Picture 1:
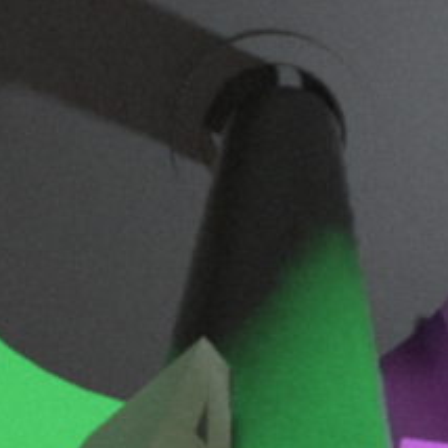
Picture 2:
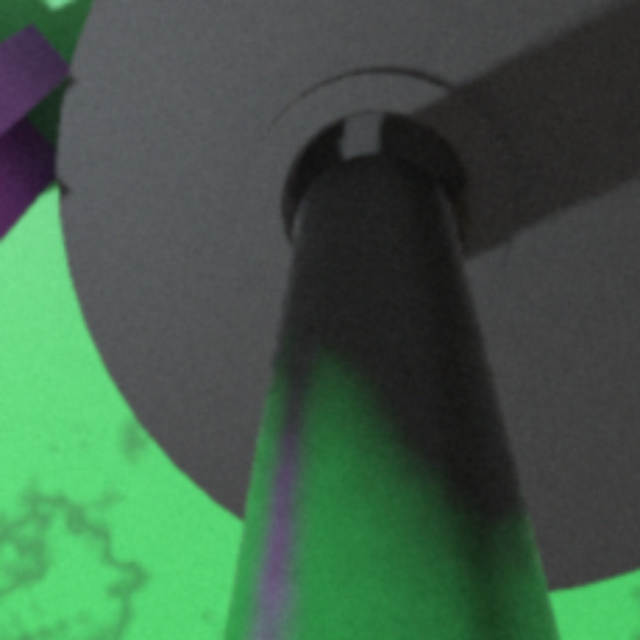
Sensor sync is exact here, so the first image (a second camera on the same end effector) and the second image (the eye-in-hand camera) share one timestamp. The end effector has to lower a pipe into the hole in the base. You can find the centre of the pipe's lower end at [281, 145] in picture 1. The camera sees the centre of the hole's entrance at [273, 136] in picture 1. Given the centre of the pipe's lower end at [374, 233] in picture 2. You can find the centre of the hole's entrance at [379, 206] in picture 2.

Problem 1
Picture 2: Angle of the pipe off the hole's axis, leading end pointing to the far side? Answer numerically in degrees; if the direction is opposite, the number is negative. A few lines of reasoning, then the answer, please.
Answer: If it were straight, the pipe would be seen about 21° from end-on
It's seen about 18° from end-on
Its rear end leans 21 - 18 = 3° to the near side, so its leading end points to the far side
Answer: 3
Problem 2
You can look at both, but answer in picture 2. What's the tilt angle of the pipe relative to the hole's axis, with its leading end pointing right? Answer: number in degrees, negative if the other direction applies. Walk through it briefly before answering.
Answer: Leading end at [374, 233]
50 mm back along its center line: [379, 354]
If it were straight, that would be at [367, 375]
The difference has a component of 11.1 px right
At about 7.58 px/mm, that's 11.1 / 7.58 = 1.5 mm
Its rear end leans asin(1.5 / 50) = 2° that way, so its leading end points left
Answer: -2
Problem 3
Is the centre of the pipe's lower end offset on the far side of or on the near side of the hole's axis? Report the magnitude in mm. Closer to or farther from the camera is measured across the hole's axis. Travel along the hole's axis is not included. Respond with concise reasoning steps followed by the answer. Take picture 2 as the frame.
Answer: Picture 2: leading end at [374, 233], hole at [379, 206]
Picture 1: leading end at [281, 145], hole at [273, 136]
Let g be the gap along the axis, d the offset away from picture 2's camera, and s the offset to the right in picture 2
s ≈ -0.6 mm
In picture 2 it looks 4.5 mm out along the axis: 0.34 g + 0.94 d = 4.5
In picture 1 it looks 2.3 mm out along the axis: 0.29 g - 0.48 d - 0.83 s = 2.3
Solving: g = 8.8 mm, d = 1.6 mm
Answer: Far side, 1.6 mm
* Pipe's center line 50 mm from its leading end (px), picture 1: [277, 238]
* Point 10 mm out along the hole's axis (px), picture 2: [378, 226]
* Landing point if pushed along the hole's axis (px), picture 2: [375, 215]
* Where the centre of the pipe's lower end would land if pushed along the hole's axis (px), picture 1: [280, 133]
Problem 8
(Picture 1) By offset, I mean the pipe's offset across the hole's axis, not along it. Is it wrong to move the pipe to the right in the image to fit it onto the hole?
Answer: Yes
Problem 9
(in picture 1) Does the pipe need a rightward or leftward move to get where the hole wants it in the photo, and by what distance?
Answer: Leftward, 1.7 mm
